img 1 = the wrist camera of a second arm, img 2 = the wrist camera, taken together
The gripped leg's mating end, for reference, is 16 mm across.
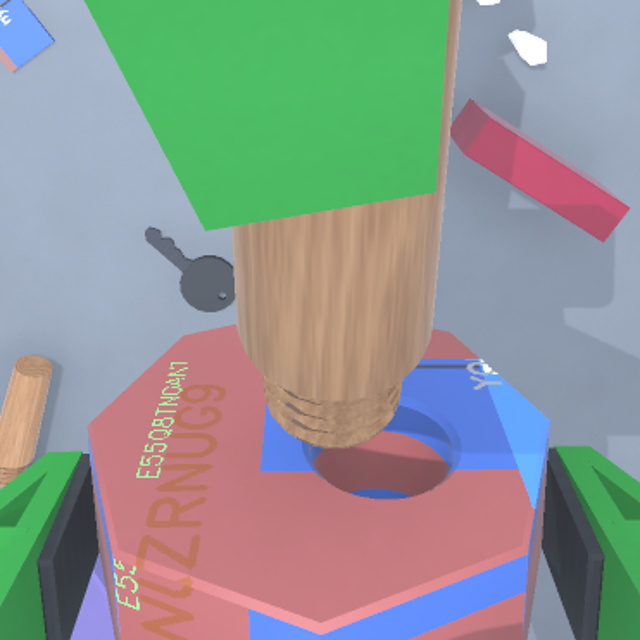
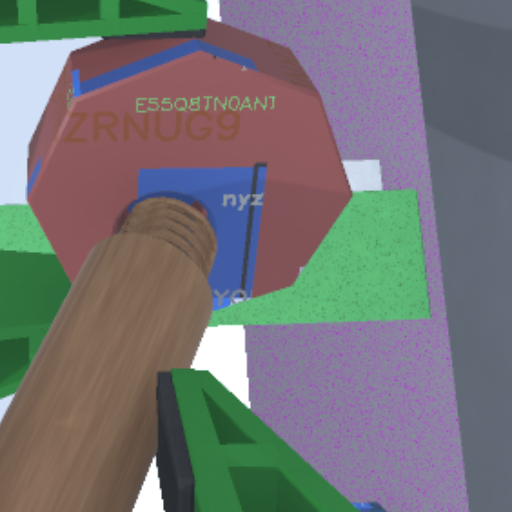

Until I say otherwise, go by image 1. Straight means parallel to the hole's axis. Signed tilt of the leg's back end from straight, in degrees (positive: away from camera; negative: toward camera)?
-24.0°
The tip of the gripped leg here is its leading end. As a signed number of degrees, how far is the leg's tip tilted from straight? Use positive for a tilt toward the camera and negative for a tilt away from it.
-24.0°
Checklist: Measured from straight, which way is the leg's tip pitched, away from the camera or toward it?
The tip is pitched 24.0° away from the camera.
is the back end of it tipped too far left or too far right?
right
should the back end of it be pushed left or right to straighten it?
left
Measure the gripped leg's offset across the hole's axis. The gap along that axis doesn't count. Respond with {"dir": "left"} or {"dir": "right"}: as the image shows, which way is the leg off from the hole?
{"dir": "left"}
